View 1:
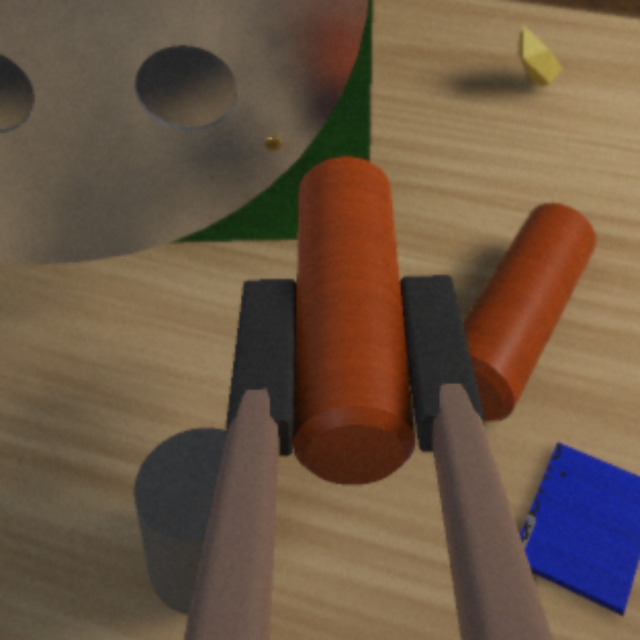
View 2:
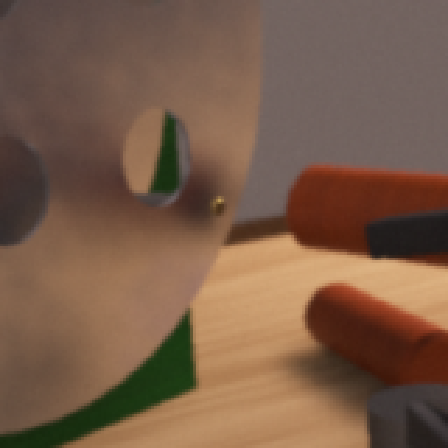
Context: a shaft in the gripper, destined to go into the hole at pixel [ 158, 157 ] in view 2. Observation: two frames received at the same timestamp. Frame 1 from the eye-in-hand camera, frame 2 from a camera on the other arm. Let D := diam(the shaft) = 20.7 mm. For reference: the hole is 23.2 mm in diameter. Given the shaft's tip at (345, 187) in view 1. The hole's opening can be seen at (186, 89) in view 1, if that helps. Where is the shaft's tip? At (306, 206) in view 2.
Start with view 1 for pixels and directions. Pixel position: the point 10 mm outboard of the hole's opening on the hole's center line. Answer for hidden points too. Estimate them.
(180, 114)
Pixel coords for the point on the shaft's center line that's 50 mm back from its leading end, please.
(351, 369)
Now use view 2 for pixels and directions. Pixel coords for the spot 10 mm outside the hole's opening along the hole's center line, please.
(190, 158)
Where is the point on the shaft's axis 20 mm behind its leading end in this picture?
(377, 213)
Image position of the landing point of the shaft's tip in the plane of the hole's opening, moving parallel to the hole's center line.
(258, 203)
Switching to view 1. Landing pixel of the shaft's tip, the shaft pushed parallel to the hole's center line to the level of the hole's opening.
(343, 148)
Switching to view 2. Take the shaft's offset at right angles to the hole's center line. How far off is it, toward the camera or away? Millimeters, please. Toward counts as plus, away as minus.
-38.7 mm
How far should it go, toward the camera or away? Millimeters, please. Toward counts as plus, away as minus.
+38.7 mm
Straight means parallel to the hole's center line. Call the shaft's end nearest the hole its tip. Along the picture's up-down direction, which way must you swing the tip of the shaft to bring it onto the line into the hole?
Downward
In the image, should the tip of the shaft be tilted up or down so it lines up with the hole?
down
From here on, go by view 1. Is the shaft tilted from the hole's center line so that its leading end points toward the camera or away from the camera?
Toward
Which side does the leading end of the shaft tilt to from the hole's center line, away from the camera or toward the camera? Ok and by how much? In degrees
Toward, 2.5°
